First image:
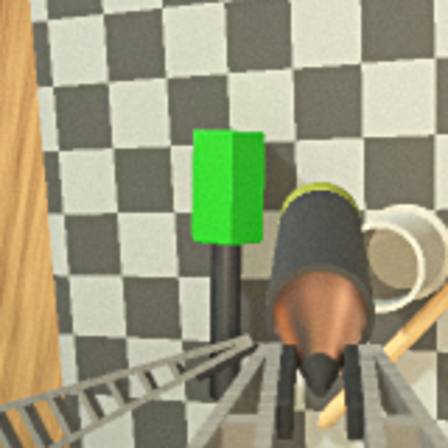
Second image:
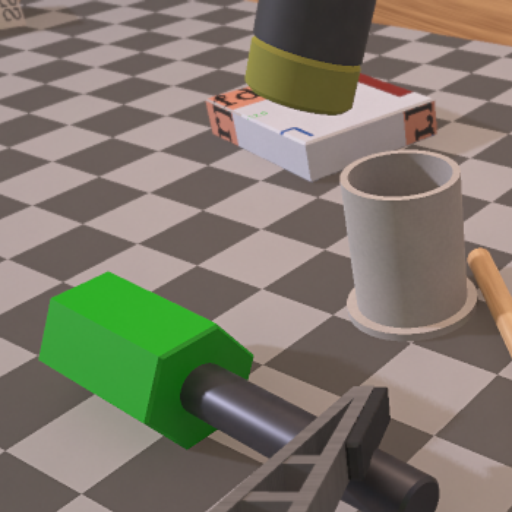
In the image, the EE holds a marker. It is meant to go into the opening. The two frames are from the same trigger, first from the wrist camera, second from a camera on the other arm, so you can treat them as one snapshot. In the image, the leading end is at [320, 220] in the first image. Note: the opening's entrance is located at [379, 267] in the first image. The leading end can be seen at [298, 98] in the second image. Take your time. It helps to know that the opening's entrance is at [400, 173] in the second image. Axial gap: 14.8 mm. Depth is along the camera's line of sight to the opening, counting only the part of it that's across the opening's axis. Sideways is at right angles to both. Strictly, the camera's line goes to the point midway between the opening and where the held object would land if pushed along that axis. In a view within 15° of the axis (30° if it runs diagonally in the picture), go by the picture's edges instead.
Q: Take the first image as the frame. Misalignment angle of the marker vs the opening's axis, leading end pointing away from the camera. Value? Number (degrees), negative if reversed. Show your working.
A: Leading end at [320, 220]
50 mm back along its center line: [320, 297]
If it were straight, that would be at [231, 247]
The difference has a component of 54.3 px nearer to the camera
At about 5.33 px/mm, that's 54.3 / 5.33 = 10.2 mm
Its rear end leans asin(10.2 / 50) = 12° that way, so its leading end points further from the camera
=> 12
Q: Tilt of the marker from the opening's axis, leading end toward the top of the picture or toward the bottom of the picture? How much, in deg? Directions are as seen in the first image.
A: 16 degrees up
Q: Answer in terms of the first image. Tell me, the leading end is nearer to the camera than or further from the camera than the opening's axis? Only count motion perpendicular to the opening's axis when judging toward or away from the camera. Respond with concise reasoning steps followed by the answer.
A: The first image: leading end at [320, 220], opening at [379, 267]
The second image: leading end at [298, 98], opening at [400, 173]
Let g be the gap along the axis, d the offset away from the first image's camera, and s the offset downward in the first image
s ≈ -15.5 mm
In the first image it looks 6.1 mm out along the axis: 0.28 g + 0.95 d + 0.12 s = 6.1
In the second image it looks 13.8 mm out along the axis: 0.91 g - 0.39 d - 0.12 s = 13.8
Solving: g = 14.8 mm, d = 4.0 mm
=> further
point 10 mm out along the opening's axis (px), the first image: [368, 273]
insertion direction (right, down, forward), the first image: [0.37, -0.18, 0.91]
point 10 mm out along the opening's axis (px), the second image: [395, 120]
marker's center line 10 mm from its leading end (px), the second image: [310, 39]
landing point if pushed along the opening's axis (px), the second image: [311, 178]
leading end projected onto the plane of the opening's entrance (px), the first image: [339, 214]
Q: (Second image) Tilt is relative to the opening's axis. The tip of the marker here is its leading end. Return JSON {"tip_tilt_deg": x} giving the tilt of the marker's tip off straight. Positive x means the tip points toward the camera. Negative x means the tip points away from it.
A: {"tip_tilt_deg": 6}
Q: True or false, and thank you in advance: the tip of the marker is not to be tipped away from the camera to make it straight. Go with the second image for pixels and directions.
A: False
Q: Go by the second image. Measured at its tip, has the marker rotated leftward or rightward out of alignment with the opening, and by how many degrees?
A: Leftward, 20°
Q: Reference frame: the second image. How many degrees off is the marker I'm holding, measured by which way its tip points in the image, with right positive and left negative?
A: -20°
